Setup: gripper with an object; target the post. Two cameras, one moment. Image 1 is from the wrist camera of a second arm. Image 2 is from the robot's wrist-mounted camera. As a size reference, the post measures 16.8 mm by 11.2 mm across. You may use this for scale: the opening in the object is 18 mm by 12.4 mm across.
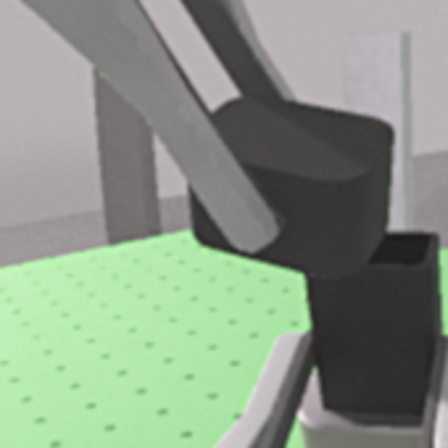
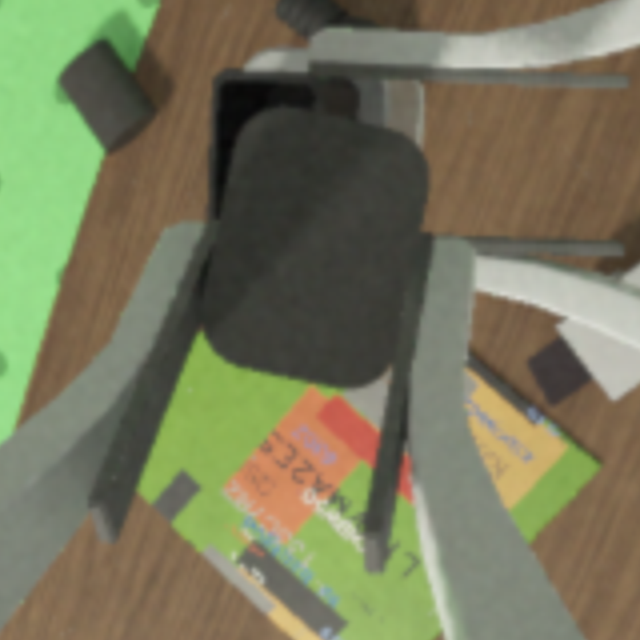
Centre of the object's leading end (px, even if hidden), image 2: (320, 251)
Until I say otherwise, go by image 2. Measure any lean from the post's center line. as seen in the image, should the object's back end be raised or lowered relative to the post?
it should be lowered.
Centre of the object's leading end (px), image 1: (291, 228)
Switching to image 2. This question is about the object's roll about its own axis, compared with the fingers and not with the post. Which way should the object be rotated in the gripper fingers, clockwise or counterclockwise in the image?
Counterclockwise
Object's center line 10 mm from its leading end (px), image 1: (290, 154)
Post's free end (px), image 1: (371, 248)
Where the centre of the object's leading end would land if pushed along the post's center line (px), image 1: (296, 271)
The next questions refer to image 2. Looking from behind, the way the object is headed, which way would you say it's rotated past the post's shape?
Clockwise.
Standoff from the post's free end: 0.0058 m
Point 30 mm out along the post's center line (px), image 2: (167, 168)
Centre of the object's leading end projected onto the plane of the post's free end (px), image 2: (332, 244)
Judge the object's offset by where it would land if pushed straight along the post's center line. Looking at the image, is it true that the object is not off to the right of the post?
No
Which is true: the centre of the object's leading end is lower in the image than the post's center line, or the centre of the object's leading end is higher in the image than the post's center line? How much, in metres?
Lower, 0.0085 m
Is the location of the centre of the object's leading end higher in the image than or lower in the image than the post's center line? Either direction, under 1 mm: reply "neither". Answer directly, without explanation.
Lower
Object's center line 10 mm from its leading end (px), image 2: (316, 249)
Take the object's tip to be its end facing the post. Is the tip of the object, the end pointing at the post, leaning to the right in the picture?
No
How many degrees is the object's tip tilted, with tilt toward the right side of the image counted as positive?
-9.1°
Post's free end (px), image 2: (263, 156)
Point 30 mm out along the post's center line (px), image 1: (357, 15)
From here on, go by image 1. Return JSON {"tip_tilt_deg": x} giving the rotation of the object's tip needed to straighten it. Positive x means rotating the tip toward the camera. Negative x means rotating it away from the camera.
{"tip_tilt_deg": 10.7}
